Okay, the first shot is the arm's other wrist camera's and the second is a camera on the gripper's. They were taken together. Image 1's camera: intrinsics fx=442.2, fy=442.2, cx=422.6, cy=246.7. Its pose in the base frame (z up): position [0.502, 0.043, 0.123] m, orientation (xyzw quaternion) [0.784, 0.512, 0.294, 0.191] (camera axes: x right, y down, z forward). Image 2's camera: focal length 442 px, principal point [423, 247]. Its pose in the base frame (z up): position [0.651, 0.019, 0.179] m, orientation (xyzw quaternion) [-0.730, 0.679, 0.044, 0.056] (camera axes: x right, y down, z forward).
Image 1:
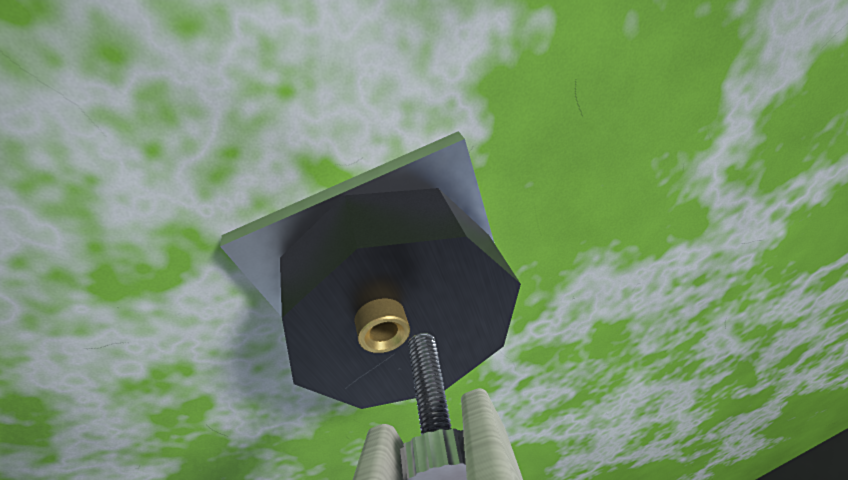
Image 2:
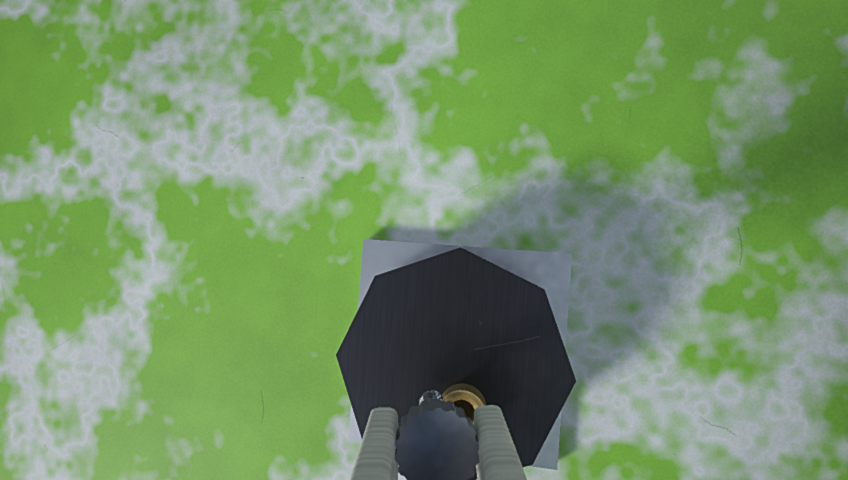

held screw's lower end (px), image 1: [421, 340]
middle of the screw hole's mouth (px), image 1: [384, 336]
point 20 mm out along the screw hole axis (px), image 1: [400, 394]
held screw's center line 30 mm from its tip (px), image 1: [438, 444]
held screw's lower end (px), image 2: [431, 402]
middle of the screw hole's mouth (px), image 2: [461, 415]
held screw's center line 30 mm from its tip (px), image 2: [435, 438]
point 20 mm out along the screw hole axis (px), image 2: [457, 441]
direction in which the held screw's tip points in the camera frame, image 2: [-0.01, 0.06, 1.00]
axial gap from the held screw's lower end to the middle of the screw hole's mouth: 4 mm
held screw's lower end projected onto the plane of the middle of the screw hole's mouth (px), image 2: [433, 398]
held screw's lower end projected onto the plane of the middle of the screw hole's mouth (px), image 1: [418, 331]
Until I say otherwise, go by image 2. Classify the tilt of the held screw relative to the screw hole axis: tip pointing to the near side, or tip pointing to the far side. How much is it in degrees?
far side, 4.5 degrees
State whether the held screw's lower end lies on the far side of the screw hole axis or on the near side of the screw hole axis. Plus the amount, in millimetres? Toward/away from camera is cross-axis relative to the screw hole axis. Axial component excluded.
near side, 2 mm
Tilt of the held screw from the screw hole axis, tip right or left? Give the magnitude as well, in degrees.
left, 7.8 degrees
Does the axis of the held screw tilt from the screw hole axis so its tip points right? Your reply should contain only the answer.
no
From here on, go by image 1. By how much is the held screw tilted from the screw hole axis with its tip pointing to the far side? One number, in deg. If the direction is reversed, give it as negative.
-4.3
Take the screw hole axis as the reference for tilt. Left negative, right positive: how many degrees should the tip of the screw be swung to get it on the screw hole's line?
-7.9°
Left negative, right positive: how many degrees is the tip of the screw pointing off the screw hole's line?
7.9°
